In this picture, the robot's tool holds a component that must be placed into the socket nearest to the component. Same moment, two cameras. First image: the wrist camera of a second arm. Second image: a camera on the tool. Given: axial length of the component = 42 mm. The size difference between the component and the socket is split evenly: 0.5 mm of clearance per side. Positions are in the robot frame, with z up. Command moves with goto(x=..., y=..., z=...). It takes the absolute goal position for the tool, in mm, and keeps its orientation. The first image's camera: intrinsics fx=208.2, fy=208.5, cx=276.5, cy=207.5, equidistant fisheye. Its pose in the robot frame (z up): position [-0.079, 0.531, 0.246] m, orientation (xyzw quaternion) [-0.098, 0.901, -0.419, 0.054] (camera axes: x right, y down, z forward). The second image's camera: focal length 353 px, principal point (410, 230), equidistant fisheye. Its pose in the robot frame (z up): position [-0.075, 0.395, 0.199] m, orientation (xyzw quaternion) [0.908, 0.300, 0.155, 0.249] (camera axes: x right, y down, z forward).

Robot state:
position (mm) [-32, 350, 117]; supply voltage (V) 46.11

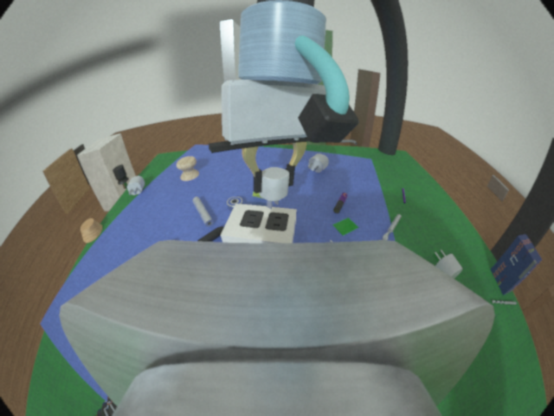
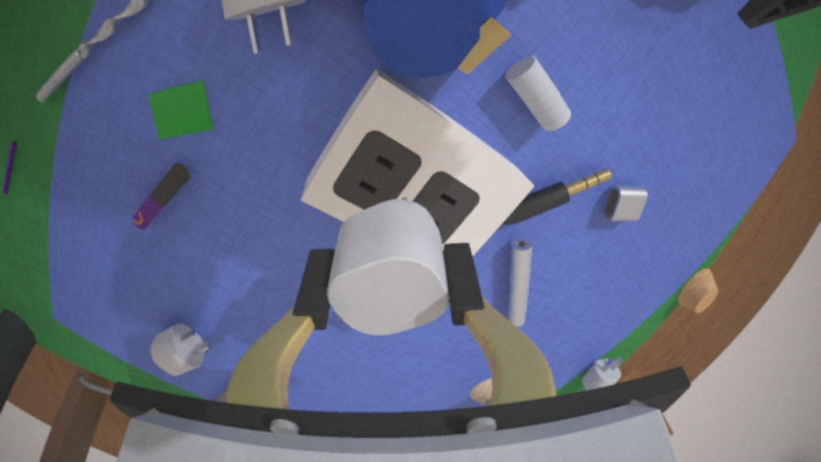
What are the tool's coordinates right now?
[-32, 350, 117]
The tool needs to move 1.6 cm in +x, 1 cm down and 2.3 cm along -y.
goto(x=-16, y=327, z=107)
